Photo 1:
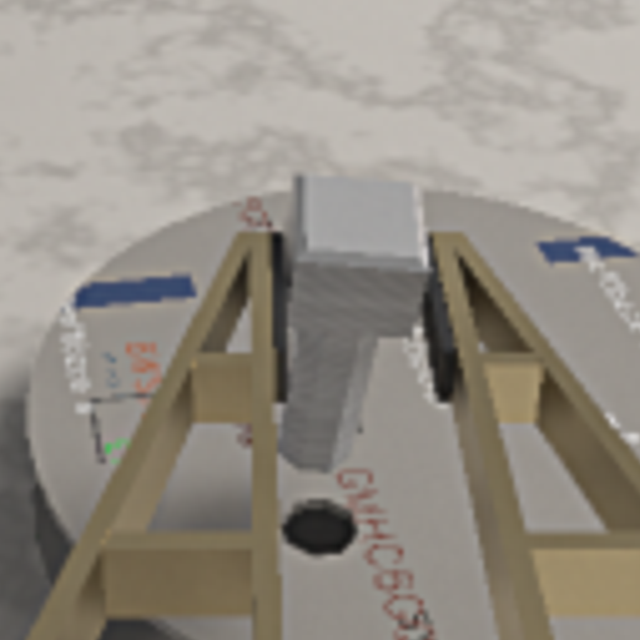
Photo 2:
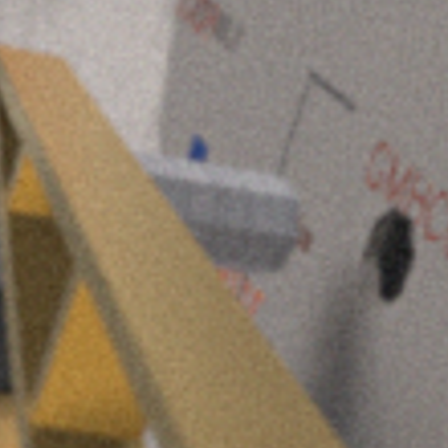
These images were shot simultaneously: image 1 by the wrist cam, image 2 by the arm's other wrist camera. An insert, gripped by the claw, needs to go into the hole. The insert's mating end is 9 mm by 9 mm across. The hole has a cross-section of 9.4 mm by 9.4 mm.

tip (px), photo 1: (312,442)

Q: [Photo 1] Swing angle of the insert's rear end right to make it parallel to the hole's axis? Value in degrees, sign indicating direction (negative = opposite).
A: -5

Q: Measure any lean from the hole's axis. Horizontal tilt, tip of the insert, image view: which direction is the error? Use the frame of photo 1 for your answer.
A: Left
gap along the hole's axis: 10.2 mm
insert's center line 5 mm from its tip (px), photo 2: (226,219)
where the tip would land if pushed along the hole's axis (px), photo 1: (307,502)
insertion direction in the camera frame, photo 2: [0.97, 0.17, 0.20]
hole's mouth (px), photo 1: (318,526)
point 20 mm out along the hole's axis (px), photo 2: (191,222)
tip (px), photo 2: (271,226)

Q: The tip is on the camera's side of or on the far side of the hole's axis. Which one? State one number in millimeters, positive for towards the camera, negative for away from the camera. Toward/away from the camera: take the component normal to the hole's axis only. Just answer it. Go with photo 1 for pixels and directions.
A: -4.0

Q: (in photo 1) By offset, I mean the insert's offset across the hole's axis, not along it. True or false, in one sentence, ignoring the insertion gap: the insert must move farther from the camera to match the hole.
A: False, it must not move farther from the camera.
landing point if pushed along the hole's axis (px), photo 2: (368,244)

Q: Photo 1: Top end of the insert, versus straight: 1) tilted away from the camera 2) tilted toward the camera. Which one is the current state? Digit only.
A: 2
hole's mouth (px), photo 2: (387,257)
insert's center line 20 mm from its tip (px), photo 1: (336,328)

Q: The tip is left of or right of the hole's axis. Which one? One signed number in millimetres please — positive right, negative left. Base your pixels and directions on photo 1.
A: -1.7

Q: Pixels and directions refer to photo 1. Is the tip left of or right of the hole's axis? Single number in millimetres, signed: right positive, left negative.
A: -1.7

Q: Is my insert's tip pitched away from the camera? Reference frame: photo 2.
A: Yes.

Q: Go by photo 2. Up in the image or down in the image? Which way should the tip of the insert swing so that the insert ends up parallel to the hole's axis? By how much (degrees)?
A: 1° down

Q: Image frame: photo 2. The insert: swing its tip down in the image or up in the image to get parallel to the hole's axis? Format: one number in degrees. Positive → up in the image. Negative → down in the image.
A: -1
